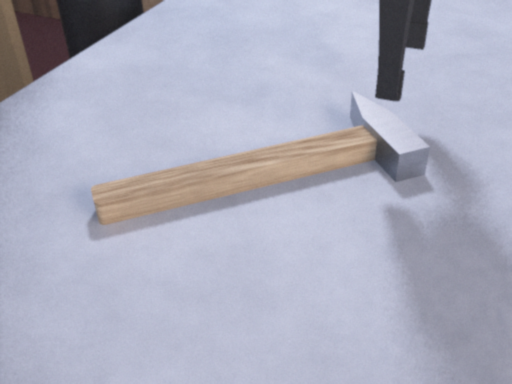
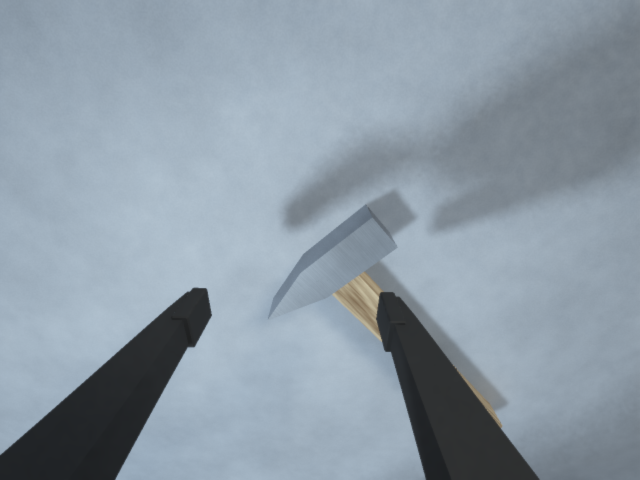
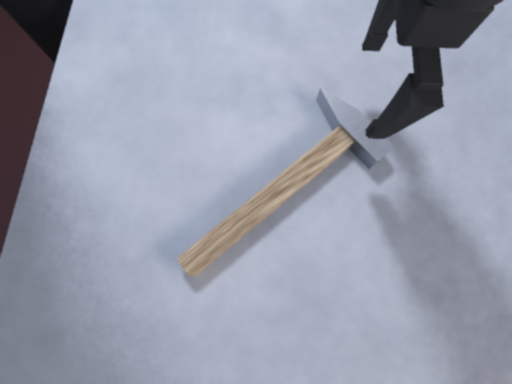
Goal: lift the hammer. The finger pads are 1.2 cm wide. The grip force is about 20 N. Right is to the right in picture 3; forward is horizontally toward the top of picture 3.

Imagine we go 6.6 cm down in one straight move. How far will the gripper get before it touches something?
About 3.1 cm
